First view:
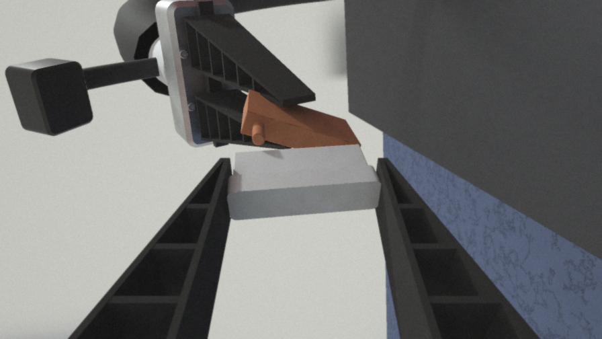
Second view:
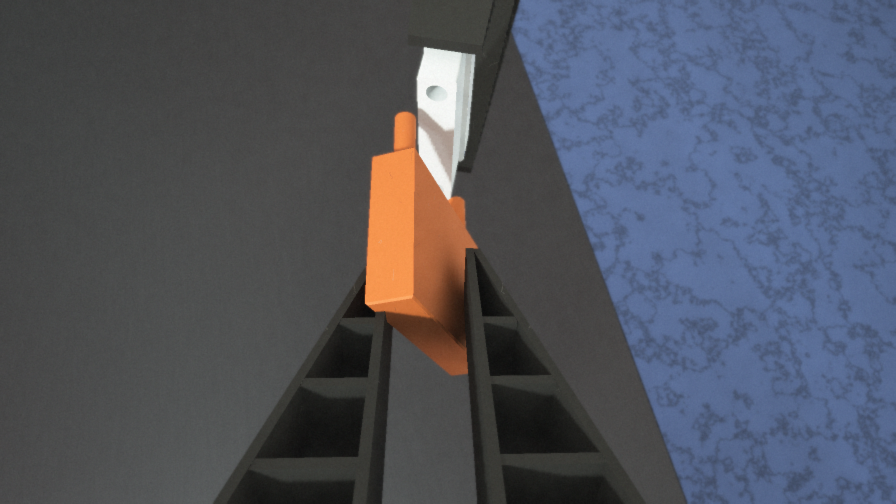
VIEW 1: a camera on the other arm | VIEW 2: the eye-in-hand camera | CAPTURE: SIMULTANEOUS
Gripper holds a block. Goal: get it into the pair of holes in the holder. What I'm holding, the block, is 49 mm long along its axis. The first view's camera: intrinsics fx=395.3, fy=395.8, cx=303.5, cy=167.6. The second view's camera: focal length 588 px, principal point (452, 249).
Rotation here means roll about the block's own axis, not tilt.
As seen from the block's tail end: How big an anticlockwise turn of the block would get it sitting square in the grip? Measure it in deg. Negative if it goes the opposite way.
-21
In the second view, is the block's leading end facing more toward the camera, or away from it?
away
